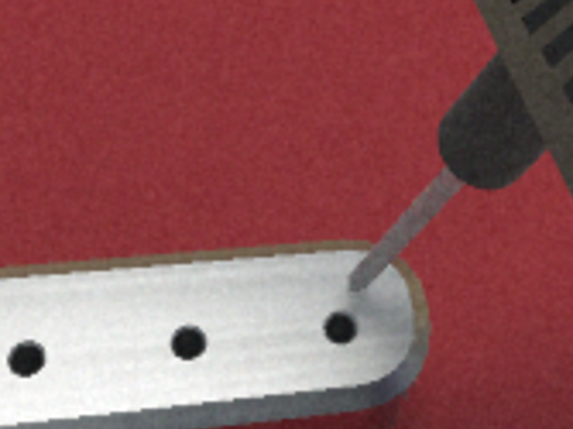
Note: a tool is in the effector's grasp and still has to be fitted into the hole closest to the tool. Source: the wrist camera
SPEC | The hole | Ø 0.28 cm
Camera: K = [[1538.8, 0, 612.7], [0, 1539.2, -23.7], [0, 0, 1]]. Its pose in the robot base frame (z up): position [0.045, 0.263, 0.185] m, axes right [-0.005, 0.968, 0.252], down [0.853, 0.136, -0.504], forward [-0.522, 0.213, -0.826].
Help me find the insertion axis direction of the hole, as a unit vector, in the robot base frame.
[0.00, 0.00, -1.00]
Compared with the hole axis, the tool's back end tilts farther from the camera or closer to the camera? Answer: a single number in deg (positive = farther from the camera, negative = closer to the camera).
+4
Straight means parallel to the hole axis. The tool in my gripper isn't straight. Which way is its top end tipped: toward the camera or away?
Away from the camera.
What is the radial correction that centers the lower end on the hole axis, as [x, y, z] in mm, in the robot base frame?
[3.2, -0.3, 0.0]
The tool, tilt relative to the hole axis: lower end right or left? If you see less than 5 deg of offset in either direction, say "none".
Left
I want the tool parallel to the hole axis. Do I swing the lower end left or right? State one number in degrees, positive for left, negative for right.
-11
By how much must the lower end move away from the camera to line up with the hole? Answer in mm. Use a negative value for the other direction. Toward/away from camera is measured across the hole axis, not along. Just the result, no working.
-3.2
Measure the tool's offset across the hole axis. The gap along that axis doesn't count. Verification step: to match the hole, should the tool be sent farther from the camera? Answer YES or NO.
NO
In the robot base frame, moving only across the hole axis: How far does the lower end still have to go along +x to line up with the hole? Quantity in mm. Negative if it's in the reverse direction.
+3.2
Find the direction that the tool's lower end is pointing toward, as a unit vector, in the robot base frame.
[0.02, -0.19, -0.98]
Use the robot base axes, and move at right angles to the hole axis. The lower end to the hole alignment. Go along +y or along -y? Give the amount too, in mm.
-y, 0.3 mm
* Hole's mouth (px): (341, 327)
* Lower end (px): (349, 291)
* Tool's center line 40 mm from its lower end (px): (506, 118)
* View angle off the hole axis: 19 deg
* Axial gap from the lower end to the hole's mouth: 1.4 mm
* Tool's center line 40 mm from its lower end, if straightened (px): (407, 112)
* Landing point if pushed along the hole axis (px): (347, 295)
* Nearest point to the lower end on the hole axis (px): (342, 322)
